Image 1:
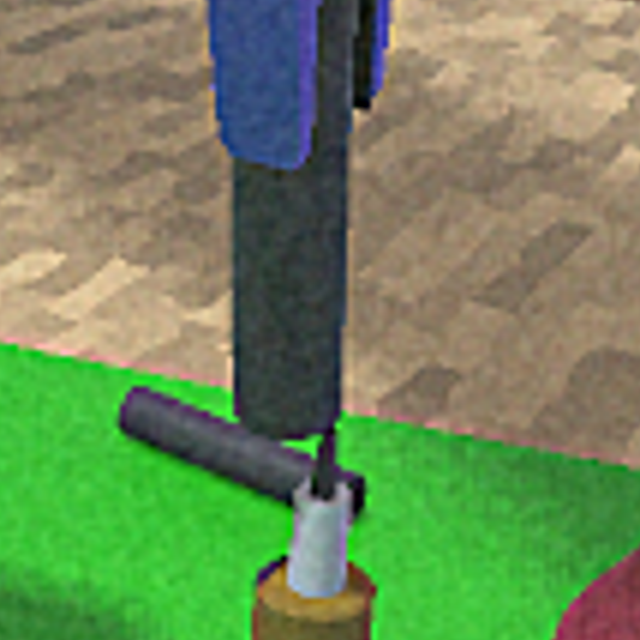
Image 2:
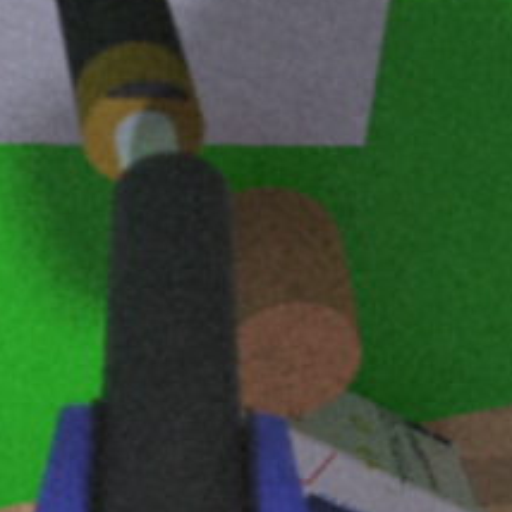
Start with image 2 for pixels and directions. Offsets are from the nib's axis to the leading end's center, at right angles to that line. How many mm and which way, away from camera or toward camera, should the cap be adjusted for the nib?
5 mm away from the camera.
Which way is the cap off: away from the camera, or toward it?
toward
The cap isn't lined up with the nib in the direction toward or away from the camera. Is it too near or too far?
Too near
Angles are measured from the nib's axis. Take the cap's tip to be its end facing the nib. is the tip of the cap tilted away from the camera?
yes
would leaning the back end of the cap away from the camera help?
yes
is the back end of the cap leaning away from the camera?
no
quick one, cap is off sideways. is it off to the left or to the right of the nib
to the right
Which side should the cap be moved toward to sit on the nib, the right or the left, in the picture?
left
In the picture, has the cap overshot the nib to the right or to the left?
It has overshot to the right.
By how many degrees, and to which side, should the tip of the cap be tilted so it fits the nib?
8.0° to the left
